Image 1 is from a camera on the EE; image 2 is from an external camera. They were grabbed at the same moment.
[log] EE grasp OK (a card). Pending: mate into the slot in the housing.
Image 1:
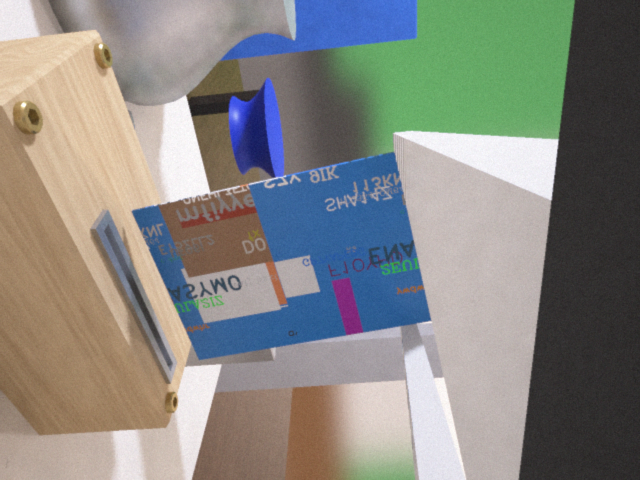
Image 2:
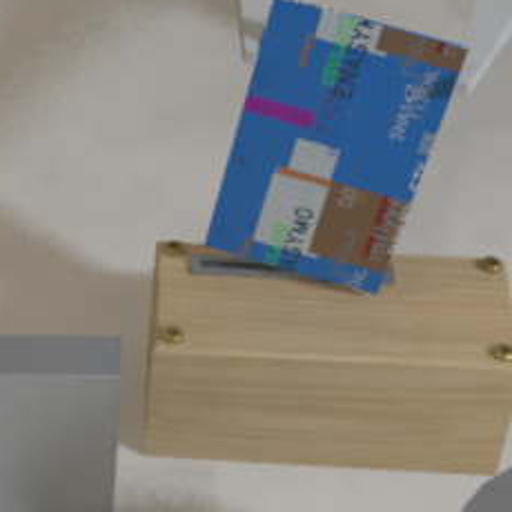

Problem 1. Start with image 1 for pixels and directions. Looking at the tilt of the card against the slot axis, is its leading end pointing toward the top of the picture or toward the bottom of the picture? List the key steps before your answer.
Leading end at [167, 290]
50 mm back along its center line: [329, 259]
If it were straight, that would be at [332, 277]
The difference has a component of 17.7 px toward the top of the picture
At about 3.45 px/mm, that's 17.7 / 3.45 = 5.1 mm
Its back end leans asin(5.1 / 50) = 6° that way, so its leading end points toward the bottom of the picture
Final answer: Down
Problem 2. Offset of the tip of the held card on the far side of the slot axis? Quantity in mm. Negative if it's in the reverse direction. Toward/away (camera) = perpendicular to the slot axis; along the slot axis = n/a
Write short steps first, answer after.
Image 1: leading end at [167, 290], slot at [143, 306]
Image 2: leading end at [290, 269], slot at [292, 268]
Let g be the gap along the axis, d the offset away from image 1's camera, and s the offset downward in image 1
s ≈ -3.9 mm
In image 1 it looks 7.2 mm out along the axis: 0.91 g + 0.42 d + 0.01 s = 7.2
In image 2 it looks -0.6 mm out along the axis: 0.79 g - 0.5 d + 0.36 s = -0.6
Solving: g = 5.0 mm, d = 6.3 mm
Final answer: +6.3
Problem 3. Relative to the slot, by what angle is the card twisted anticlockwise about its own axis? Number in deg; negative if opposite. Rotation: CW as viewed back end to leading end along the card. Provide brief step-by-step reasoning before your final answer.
Across its leading end, its midline runs from [133, 215] to [197, 356]
Matched to the slot, that would run from [127, 223] to [201, 345]
So it's rolled about 11° clockwise
Final answer: -11
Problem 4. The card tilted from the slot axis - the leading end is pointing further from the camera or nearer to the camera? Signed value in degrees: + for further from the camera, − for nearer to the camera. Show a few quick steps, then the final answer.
If it were straight, the card would be seen about 68° from end-on
It's seen about 63° from end-on
Its back end leans 68 - 63 = 5° nearer to the camera, so its leading end points further from the camera
Final answer: +5
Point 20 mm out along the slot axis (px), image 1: [210, 300]
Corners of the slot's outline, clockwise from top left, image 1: [108, 223], [173, 363], [170, 371], [103, 231]
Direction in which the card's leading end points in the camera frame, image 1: [-0.97, 0.19, 0.15]
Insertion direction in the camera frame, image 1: [-0.99, 0.08, 0.07]
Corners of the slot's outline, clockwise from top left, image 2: [200, 260], [385, 269], [385, 276], [200, 266]
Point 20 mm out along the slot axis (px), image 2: [300, 214]
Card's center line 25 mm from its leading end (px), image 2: [312, 202]
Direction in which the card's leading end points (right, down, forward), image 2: [-0.14, 0.66, 0.73]
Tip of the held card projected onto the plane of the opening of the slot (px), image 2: [288, 282]
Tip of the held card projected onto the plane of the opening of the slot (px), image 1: [151, 292]
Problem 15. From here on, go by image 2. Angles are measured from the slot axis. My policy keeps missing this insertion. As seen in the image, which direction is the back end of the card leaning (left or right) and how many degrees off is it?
Right, 8 degrees
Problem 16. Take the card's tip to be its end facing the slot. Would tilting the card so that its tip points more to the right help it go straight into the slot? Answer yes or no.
yes
